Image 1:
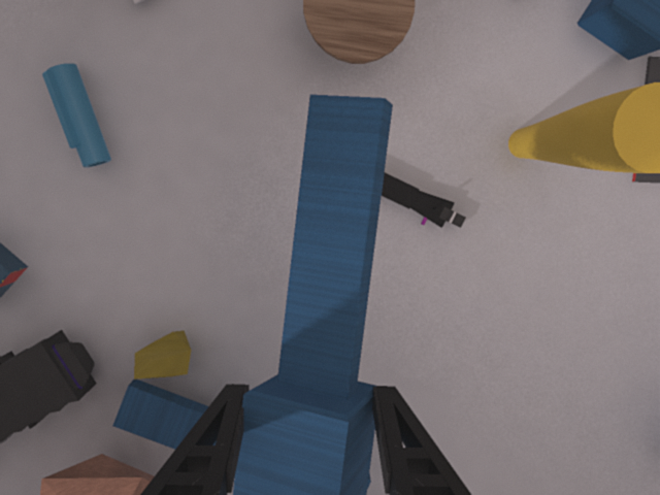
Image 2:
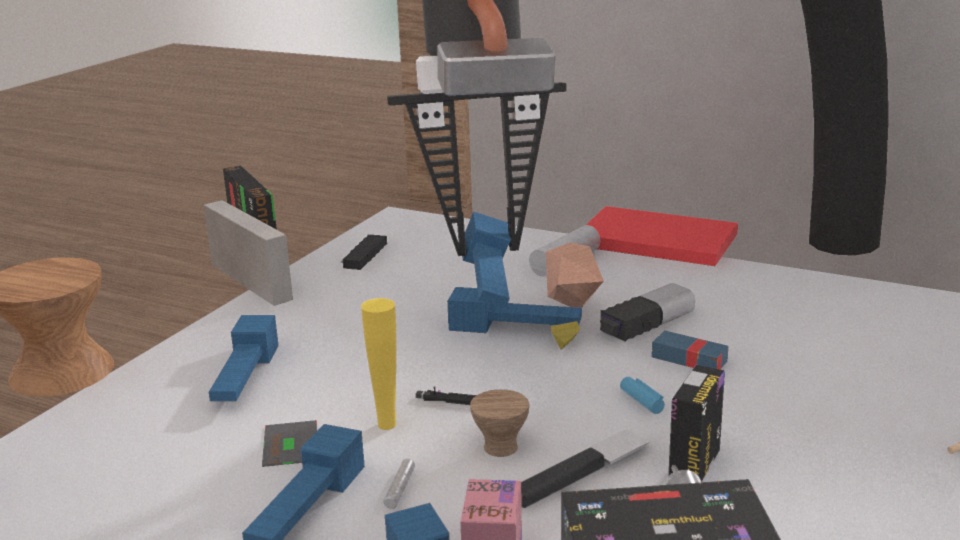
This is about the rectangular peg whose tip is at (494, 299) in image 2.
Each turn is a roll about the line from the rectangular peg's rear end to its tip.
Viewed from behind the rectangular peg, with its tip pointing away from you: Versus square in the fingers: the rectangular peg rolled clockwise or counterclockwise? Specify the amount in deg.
Counterclockwise, 22°
